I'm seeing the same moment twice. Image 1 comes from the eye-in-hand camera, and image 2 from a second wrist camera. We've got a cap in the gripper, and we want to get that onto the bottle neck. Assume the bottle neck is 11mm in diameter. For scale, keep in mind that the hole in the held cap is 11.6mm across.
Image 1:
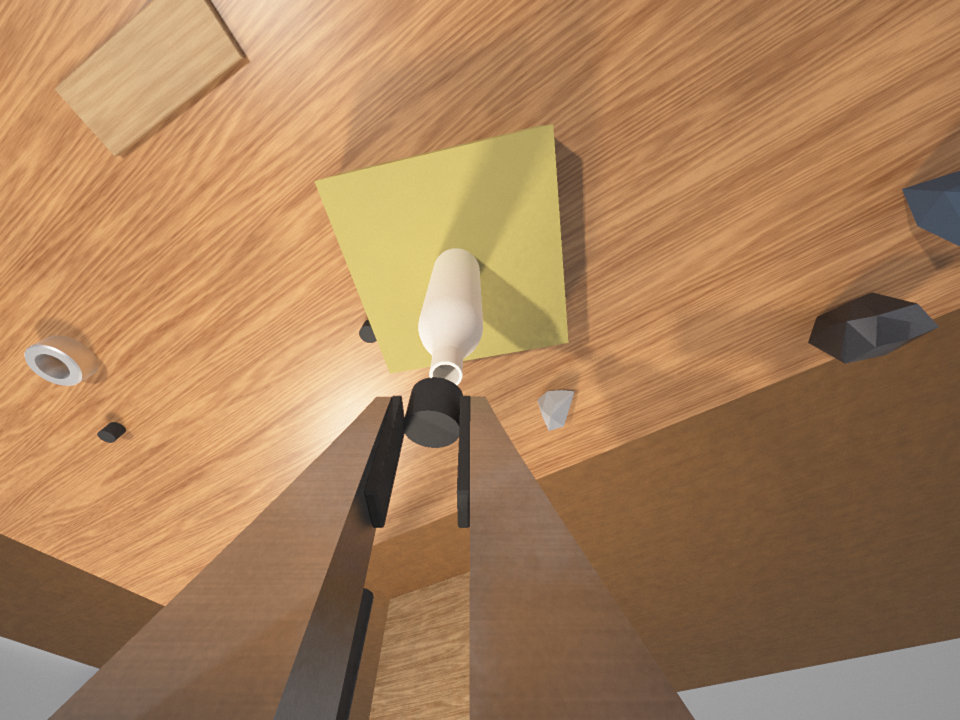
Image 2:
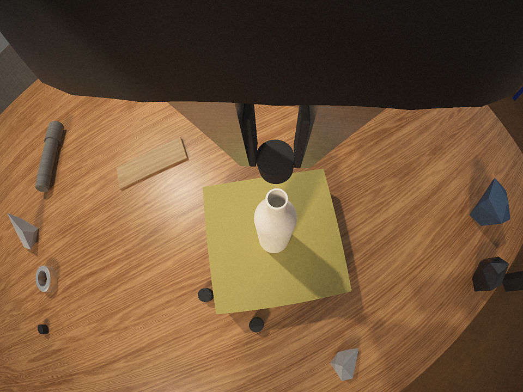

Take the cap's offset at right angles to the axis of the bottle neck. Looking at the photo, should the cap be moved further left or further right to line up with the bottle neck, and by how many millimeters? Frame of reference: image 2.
Further right, 1 mm

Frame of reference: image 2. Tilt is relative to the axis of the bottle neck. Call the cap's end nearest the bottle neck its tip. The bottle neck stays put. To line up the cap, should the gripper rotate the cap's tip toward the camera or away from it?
Rotate the tip 8° toward the camera.

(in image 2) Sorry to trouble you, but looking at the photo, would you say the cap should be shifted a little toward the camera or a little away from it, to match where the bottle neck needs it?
toward

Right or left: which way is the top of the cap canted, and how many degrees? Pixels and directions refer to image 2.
Left, 3 degrees

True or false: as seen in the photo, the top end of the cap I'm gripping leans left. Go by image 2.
True

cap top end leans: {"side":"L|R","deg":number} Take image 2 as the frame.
{"side":"L","deg":3}
